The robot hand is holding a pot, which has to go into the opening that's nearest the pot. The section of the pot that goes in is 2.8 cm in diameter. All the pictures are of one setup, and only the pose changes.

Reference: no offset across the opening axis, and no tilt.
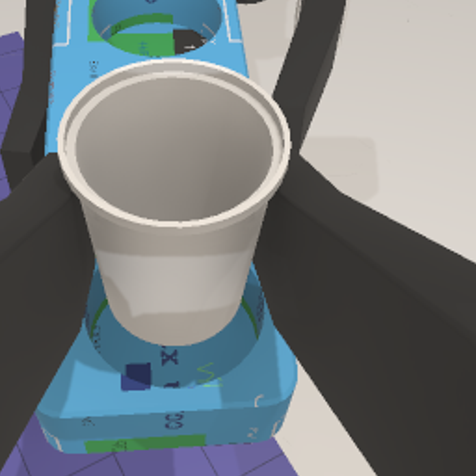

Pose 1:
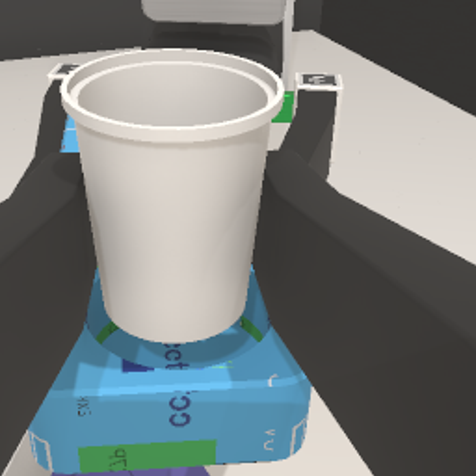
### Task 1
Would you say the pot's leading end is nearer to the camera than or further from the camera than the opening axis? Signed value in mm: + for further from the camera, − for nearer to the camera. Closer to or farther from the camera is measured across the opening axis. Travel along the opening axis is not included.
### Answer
-3

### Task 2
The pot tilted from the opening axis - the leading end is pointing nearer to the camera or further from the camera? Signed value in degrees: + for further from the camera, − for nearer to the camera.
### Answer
0

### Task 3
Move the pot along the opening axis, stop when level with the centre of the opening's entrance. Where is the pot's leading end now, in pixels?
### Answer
(175, 311)

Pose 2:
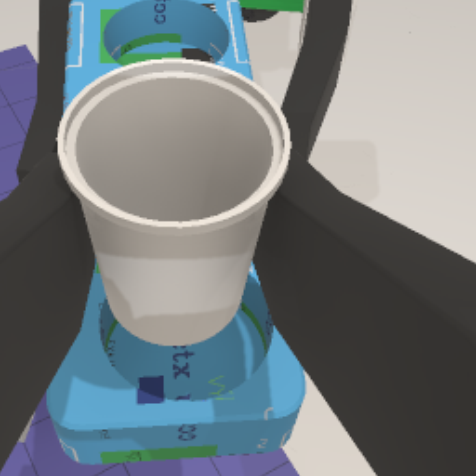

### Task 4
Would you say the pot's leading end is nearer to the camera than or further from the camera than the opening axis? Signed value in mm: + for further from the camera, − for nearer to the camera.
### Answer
0

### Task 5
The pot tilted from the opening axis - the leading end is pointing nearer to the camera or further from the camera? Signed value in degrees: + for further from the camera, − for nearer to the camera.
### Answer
0

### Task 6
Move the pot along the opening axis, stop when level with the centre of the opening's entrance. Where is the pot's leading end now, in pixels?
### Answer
(174, 321)

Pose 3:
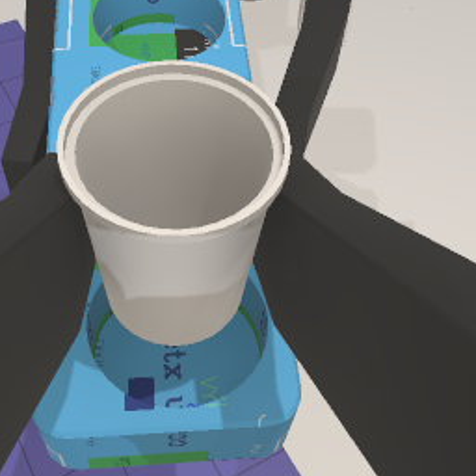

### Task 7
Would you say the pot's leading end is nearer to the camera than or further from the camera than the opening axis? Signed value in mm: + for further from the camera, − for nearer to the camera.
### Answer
4

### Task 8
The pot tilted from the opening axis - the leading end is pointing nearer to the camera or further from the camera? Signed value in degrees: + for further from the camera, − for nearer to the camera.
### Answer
0

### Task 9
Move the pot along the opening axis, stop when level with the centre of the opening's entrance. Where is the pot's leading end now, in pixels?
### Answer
(174, 305)

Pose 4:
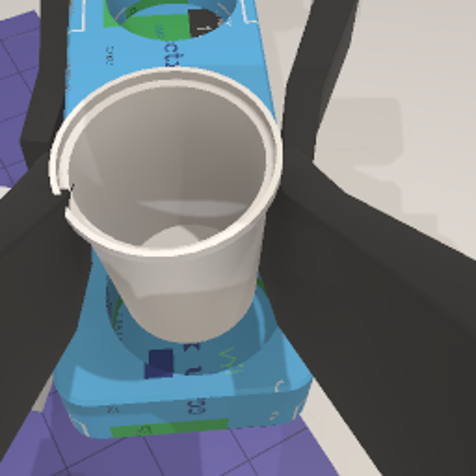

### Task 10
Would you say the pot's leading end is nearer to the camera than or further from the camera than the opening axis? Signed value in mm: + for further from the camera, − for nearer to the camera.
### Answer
-1

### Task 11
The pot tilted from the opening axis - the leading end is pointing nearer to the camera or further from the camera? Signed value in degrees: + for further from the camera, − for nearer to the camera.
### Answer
4

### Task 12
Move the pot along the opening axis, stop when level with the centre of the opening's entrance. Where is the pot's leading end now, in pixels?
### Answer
(189, 296)

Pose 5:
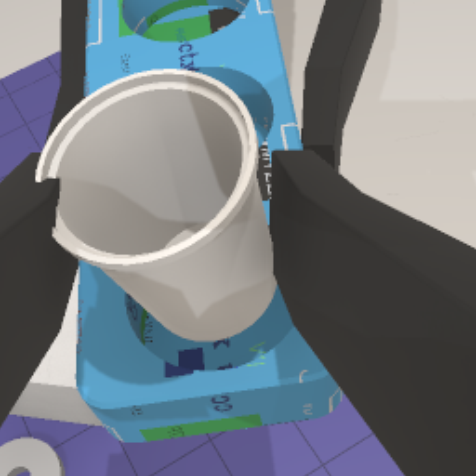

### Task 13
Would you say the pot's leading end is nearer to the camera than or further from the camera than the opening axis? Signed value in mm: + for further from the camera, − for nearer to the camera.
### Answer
0

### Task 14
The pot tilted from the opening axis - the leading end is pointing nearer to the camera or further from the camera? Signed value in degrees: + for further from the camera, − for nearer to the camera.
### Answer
5

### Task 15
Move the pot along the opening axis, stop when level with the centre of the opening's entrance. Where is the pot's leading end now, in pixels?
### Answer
(214, 287)
